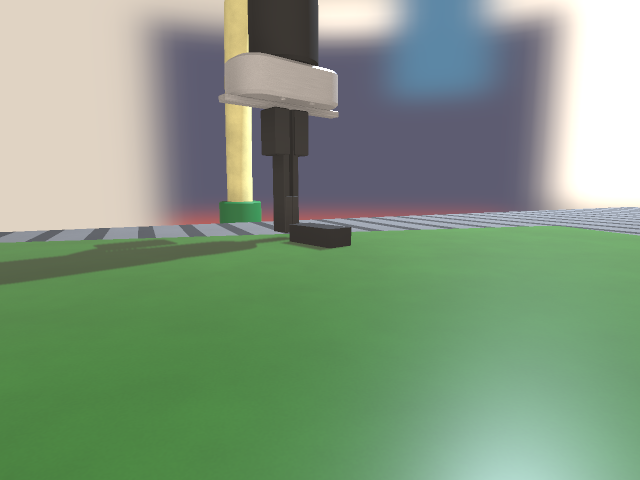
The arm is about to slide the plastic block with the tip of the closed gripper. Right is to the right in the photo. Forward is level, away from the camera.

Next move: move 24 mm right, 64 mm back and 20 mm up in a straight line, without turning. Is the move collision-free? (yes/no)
no
